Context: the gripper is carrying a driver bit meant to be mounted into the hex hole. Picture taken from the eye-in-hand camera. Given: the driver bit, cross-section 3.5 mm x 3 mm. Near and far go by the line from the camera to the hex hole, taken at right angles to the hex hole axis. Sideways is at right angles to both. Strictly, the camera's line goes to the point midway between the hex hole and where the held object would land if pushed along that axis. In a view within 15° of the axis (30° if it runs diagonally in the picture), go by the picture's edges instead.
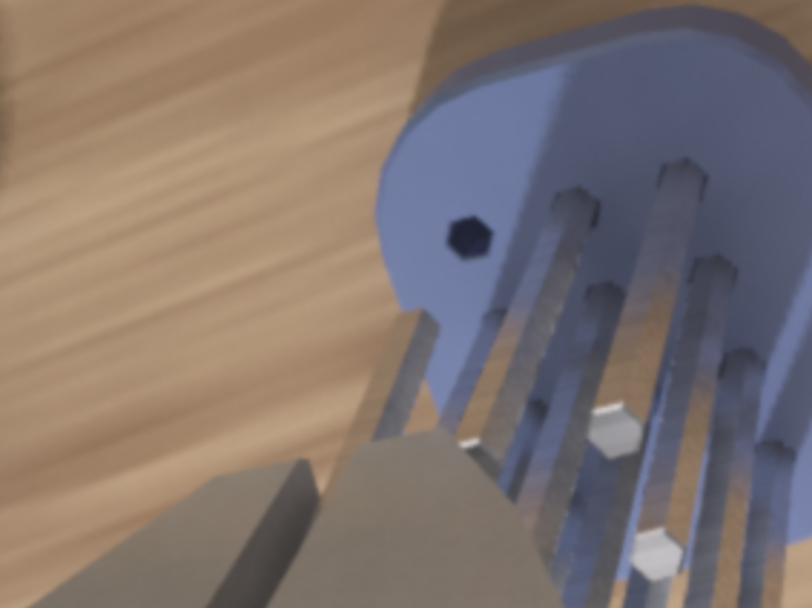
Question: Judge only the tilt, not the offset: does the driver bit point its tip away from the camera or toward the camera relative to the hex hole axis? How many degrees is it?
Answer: 3 degrees away

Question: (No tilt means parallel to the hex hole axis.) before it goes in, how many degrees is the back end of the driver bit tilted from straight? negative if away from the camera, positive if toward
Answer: +3°

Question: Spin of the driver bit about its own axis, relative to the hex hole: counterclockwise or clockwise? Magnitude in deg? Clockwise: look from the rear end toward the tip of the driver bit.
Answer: 3 degrees clockwise

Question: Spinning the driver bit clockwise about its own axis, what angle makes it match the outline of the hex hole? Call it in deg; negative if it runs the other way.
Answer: -3

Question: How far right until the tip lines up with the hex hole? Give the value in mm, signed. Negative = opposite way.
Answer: 0.3

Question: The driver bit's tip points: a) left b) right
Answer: a

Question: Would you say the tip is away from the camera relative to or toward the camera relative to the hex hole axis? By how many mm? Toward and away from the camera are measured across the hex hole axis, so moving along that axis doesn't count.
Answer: 0.3 mm toward

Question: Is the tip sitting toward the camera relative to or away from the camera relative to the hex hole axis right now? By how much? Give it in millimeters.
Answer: 0.3 mm toward
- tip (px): (416, 329)
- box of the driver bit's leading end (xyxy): [392, 307, 441, 351]
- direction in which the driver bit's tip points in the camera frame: [0.00, -0.22, 0.98]
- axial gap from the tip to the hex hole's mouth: 17.7 mm
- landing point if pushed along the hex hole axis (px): (468, 232)
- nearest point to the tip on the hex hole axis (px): (418, 335)
